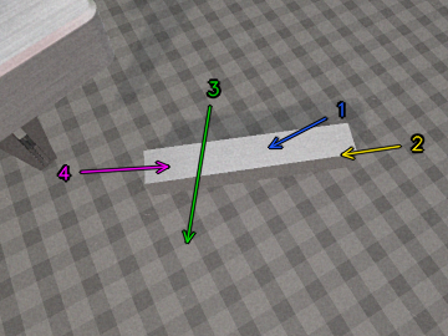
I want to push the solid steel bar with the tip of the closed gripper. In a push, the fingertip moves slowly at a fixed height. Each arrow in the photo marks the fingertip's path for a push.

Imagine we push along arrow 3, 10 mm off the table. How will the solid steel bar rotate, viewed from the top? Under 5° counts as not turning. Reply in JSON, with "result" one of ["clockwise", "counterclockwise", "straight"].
{"result": "counterclockwise"}
